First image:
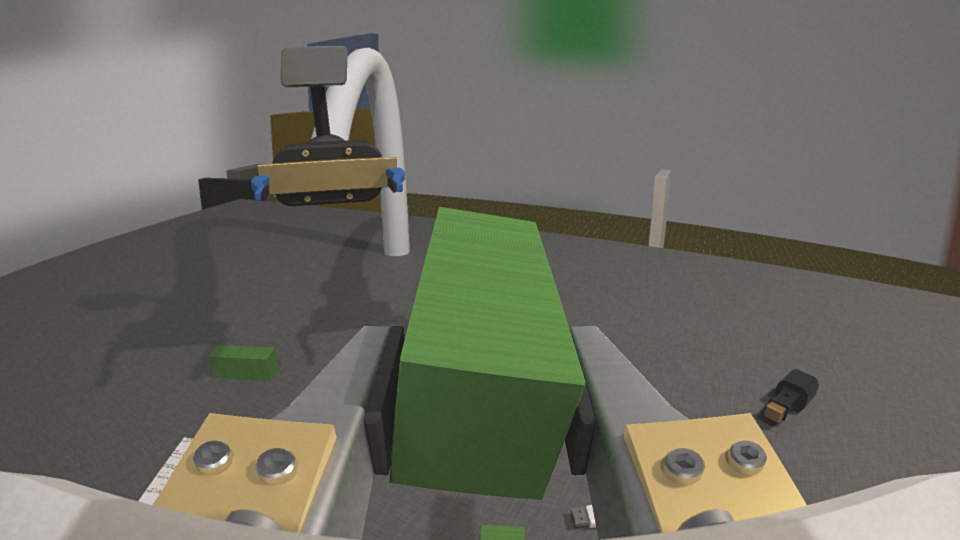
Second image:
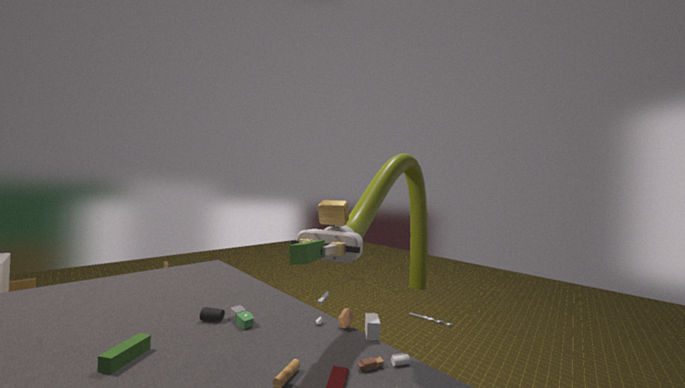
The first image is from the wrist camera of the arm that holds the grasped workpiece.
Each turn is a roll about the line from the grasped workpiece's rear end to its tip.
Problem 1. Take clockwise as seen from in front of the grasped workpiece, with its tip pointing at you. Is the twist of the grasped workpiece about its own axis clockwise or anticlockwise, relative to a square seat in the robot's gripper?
anticlockwise
